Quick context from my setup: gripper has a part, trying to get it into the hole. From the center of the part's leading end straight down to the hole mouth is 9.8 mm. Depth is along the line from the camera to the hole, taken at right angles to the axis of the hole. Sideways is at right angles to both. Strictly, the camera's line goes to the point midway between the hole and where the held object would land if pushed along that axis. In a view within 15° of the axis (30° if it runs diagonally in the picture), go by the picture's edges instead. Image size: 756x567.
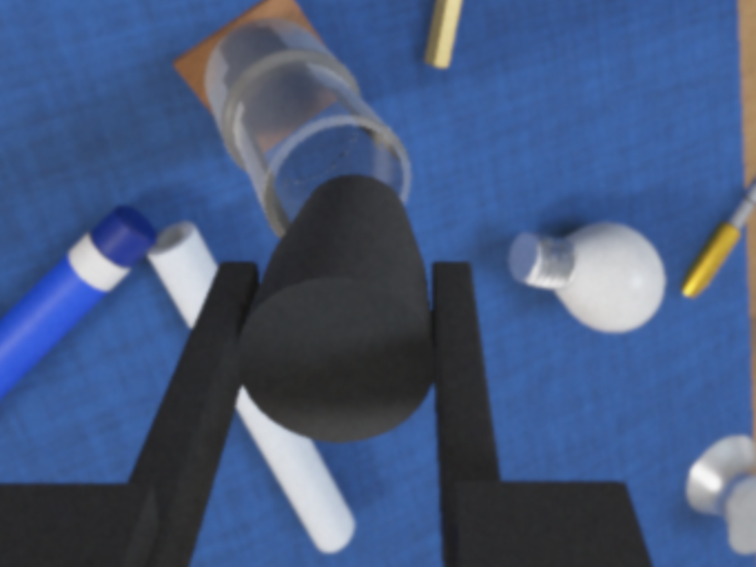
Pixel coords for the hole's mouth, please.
(340, 188)

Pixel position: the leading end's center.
(354, 221)

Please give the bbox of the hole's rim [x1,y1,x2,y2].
[272, 124, 403, 249]

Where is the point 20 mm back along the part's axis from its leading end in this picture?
(346, 286)

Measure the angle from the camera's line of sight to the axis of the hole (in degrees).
29.9

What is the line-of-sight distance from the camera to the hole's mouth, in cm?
14.9 cm

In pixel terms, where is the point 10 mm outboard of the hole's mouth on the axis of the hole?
(354, 211)

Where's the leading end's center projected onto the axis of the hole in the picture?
(354, 210)

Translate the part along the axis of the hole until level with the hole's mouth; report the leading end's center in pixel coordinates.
(340, 198)

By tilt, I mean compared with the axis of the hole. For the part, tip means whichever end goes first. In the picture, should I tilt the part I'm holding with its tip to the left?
Yes

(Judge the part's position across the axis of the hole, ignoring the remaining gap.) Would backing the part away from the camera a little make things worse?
Yes

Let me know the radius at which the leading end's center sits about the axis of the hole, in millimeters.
2.2
